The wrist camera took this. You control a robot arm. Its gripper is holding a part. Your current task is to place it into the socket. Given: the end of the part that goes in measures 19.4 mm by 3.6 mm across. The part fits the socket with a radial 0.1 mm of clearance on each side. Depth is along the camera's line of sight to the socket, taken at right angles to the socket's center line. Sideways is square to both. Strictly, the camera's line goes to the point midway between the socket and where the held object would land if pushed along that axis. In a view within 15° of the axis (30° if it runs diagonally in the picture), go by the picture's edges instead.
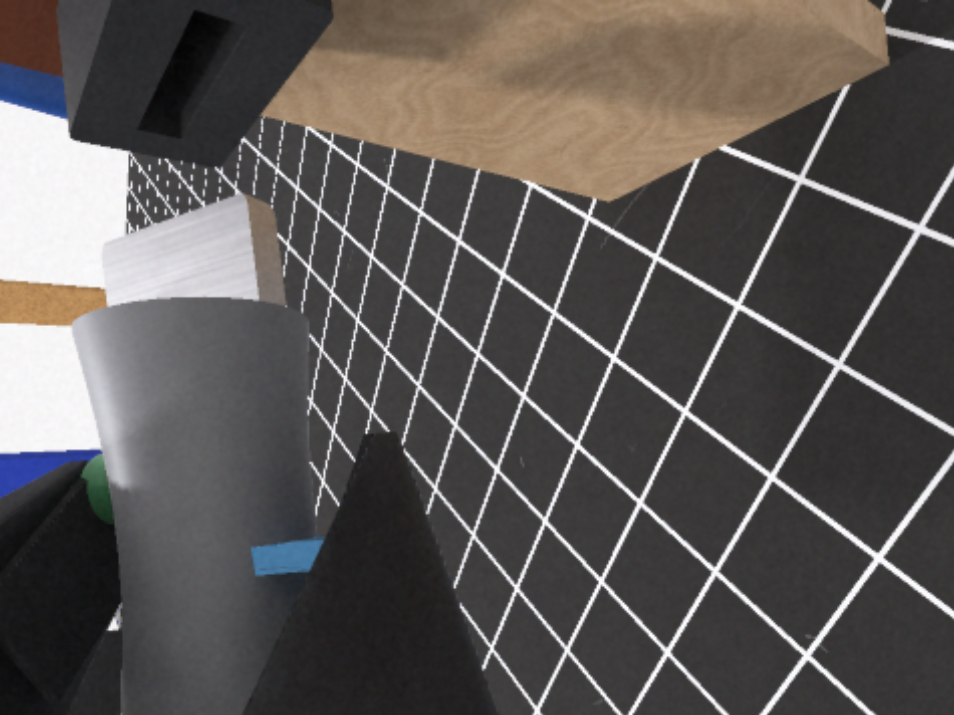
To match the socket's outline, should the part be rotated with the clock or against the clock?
against
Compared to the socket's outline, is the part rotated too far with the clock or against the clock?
with
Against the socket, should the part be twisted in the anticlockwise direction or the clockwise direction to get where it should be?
anticlockwise
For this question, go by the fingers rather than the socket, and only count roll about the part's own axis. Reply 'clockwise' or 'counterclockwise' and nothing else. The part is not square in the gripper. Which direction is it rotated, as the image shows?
counterclockwise
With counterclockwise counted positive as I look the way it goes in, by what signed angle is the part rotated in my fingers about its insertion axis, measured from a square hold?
19°
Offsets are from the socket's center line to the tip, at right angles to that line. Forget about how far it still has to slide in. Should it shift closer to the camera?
Yes
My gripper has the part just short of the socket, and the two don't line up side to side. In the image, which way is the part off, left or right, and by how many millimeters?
Left, 1.3 mm
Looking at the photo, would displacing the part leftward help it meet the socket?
No
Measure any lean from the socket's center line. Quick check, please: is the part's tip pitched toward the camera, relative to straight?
No
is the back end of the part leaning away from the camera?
no
